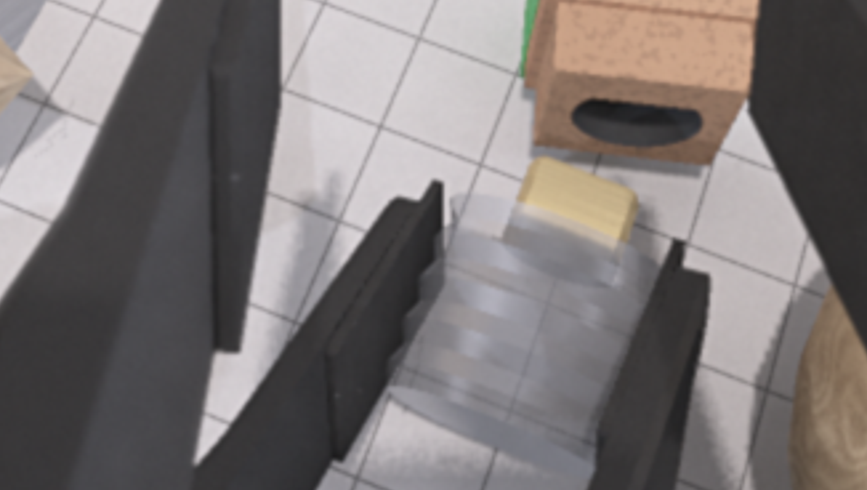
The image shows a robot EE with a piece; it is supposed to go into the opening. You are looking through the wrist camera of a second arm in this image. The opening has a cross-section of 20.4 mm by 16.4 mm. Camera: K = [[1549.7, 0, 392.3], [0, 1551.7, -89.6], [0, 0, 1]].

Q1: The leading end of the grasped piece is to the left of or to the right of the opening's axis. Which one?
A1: Left
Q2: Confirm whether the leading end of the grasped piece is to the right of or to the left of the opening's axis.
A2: Left
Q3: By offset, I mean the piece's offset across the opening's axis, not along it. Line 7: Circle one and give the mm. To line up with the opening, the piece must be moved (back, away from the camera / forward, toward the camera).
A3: Back, away from the camera, 2.0 mm
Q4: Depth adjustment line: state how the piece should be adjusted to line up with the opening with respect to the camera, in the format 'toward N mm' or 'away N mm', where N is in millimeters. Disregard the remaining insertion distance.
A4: away 2.0 mm
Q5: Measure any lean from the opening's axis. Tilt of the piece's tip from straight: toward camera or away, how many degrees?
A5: Toward, 4°
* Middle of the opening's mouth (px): (636, 120)
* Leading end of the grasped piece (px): (585, 181)
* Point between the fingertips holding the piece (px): (554, 260)
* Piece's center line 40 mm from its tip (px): (497, 428)
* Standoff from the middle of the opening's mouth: 11.9 mm
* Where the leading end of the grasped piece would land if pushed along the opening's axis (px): (588, 112)
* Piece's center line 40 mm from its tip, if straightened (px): (572, 442)
